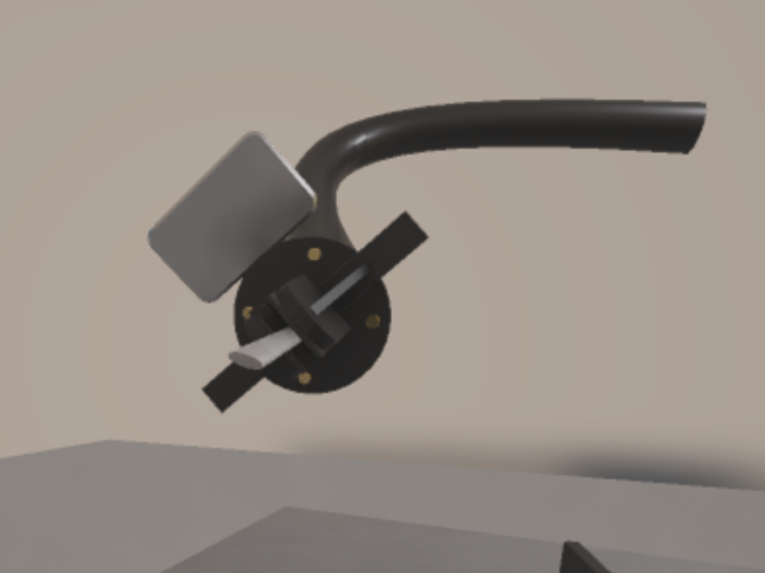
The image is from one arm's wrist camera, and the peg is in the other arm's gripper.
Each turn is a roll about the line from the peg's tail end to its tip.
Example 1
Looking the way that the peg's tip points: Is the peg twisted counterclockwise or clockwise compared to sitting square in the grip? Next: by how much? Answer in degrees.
clockwise, 32°
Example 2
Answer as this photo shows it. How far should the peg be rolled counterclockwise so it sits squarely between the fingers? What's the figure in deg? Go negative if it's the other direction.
-32
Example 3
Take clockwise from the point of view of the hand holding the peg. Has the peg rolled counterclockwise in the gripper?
no
